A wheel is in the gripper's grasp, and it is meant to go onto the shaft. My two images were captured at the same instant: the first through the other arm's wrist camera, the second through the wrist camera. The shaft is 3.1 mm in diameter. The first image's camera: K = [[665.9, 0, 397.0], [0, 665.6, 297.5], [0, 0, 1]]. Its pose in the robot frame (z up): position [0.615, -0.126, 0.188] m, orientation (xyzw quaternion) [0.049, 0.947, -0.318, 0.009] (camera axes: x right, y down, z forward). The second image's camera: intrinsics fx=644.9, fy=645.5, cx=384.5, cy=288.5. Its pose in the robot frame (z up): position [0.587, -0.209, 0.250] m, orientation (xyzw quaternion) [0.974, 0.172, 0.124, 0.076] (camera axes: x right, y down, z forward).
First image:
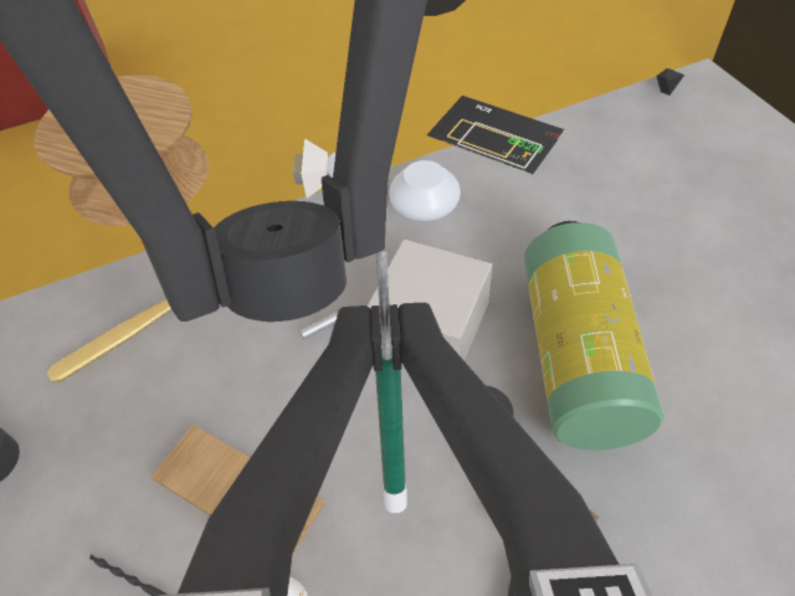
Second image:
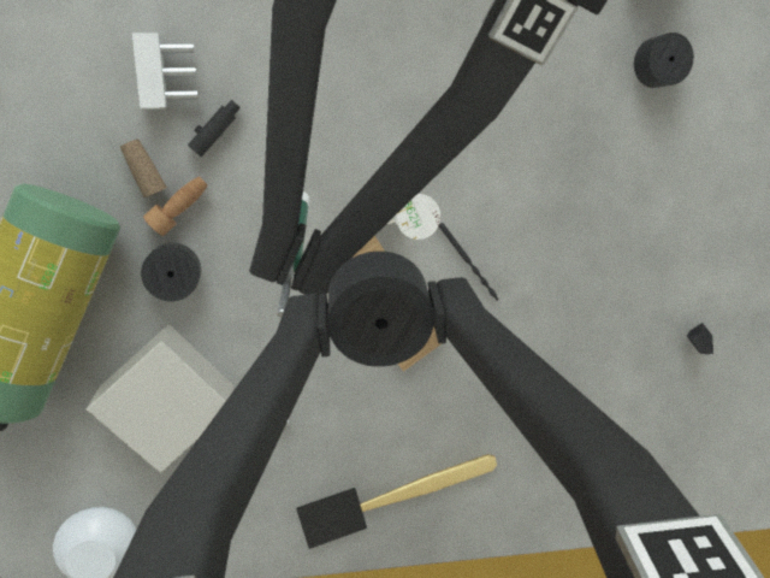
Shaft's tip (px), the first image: [381, 251]
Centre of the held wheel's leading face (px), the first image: [286, 288]
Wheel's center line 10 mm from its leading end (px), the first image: [279, 253]
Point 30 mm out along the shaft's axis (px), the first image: [375, 149]
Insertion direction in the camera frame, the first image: [0.04, 0.82, 0.57]
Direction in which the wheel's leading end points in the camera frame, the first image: [0.06, 0.84, 0.54]
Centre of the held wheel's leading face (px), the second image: [377, 294]
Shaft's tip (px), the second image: [281, 314]
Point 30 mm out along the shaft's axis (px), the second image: [273, 367]
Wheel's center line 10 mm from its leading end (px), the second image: [379, 310]
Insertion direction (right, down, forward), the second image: [-0.06, -0.45, 0.89]
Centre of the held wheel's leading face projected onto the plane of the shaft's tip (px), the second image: [377, 290]
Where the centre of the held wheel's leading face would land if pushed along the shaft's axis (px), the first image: [287, 296]

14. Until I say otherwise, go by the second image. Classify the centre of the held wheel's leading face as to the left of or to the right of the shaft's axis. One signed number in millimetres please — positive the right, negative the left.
29.9

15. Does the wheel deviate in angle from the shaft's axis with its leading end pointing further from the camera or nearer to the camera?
Nearer

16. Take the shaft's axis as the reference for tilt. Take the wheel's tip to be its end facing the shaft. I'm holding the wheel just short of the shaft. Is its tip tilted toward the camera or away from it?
Toward the camera.

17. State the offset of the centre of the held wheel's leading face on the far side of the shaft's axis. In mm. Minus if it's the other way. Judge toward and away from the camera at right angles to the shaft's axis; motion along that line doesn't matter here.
-9.5

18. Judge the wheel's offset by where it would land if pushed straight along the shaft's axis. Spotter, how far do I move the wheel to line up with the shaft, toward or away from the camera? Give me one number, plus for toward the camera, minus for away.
-9.5 mm

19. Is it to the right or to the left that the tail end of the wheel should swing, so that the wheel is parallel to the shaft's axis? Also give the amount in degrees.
1° left

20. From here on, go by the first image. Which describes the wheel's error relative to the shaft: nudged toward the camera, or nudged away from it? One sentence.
It's nudged toward the camera.
